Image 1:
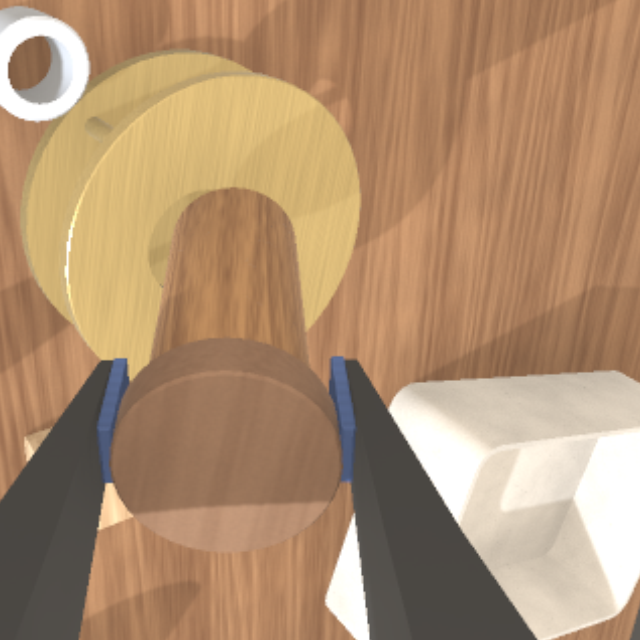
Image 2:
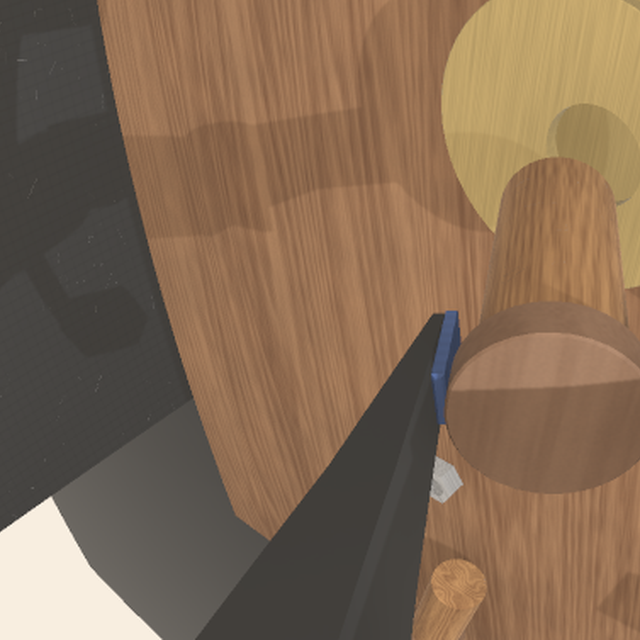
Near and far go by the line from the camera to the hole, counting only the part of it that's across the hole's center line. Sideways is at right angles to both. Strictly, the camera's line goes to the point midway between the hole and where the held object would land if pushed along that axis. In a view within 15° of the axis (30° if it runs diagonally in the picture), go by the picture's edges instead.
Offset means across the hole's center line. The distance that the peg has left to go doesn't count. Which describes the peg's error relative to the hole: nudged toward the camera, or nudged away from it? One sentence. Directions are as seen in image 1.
It's nudged toward the camera.

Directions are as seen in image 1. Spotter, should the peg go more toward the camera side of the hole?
No

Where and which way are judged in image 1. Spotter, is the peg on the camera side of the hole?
Yes

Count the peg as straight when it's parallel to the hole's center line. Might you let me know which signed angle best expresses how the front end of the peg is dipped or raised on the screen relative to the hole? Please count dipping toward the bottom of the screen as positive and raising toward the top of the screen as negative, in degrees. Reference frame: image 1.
-22°

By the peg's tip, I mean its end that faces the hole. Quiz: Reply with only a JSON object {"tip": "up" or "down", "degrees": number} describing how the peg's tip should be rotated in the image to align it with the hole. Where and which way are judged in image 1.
{"tip": "down", "degrees": 22}

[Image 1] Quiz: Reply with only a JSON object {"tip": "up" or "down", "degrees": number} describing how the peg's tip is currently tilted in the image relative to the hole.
{"tip": "up", "degrees": 22}

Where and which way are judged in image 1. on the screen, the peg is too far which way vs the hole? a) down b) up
b

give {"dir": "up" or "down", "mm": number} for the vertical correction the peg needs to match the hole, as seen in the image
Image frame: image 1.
{"dir": "down", "mm": 4.8}

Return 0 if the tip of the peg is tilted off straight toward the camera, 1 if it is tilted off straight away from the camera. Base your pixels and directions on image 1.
1

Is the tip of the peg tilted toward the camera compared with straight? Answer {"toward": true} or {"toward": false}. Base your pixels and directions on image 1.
{"toward": false}

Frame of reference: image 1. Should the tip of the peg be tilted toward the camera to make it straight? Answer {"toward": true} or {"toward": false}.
{"toward": true}
